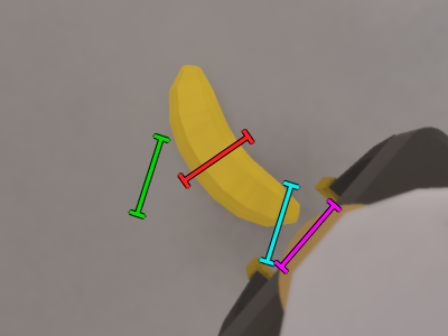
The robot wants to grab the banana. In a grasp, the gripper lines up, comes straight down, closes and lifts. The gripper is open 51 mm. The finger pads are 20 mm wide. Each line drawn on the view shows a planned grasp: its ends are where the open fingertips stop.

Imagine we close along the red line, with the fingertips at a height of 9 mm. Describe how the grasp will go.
It's held firmly, and lifts cleanly.
